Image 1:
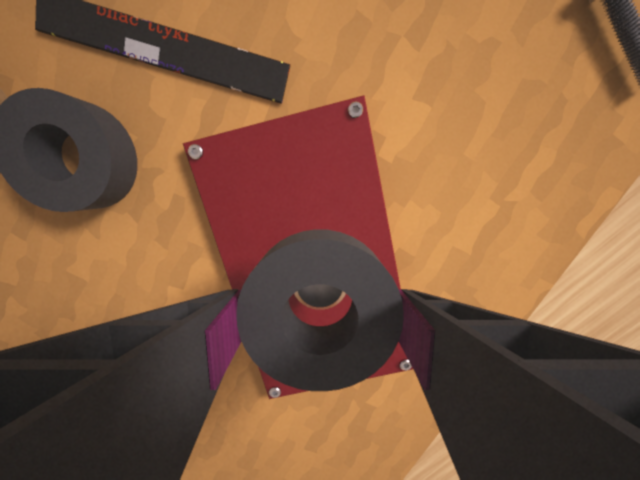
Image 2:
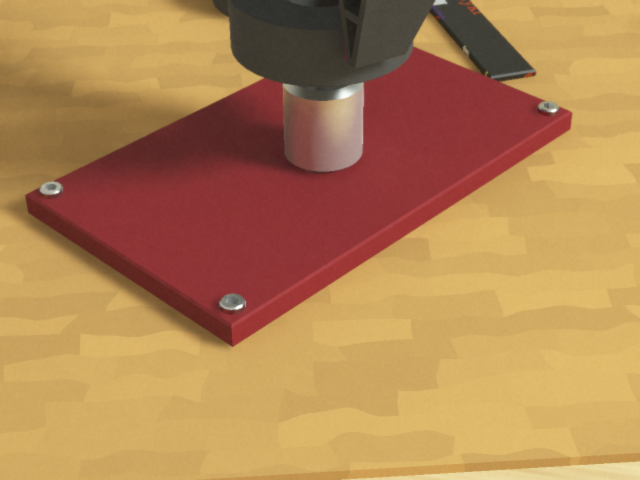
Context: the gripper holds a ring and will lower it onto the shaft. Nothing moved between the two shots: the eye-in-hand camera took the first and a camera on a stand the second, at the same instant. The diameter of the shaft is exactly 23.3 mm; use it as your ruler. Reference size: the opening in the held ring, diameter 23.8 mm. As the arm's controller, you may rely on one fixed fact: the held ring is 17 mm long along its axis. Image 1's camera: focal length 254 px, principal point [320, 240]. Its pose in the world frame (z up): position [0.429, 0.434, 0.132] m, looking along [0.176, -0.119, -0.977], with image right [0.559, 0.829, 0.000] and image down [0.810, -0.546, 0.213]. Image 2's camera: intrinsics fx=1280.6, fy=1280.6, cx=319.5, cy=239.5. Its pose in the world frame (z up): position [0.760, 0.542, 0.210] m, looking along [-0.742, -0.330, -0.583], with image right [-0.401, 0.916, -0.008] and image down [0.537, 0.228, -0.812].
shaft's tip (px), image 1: [320, 286]
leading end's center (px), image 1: [320, 297]
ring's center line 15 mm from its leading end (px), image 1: [319, 317]
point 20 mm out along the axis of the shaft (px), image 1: [320, 309]
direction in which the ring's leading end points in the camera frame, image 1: [0.00, -0.21, 0.98]
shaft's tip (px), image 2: [322, 74]
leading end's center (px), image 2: [322, 43]
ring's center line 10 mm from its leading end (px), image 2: [321, 10]
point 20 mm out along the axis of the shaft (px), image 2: [322, 10]
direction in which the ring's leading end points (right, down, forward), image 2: [0.01, 0.81, 0.58]
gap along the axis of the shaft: 10.0 mm
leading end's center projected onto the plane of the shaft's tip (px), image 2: [322, 74]
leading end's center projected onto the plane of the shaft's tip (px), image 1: [320, 286]
